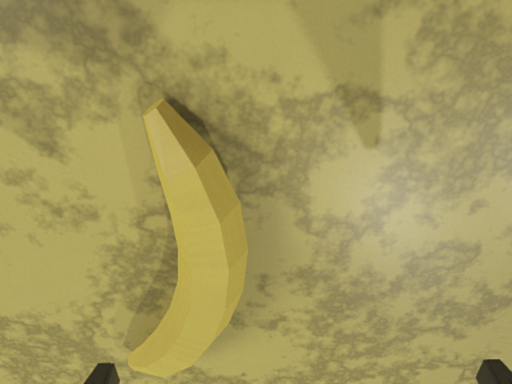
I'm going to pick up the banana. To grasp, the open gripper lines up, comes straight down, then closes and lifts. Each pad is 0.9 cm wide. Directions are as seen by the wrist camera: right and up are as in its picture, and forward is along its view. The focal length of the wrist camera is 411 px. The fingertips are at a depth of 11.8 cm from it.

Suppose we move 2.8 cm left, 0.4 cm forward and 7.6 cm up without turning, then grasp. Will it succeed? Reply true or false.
false

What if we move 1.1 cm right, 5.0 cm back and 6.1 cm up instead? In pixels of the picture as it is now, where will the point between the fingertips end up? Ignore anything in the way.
(392, 130)
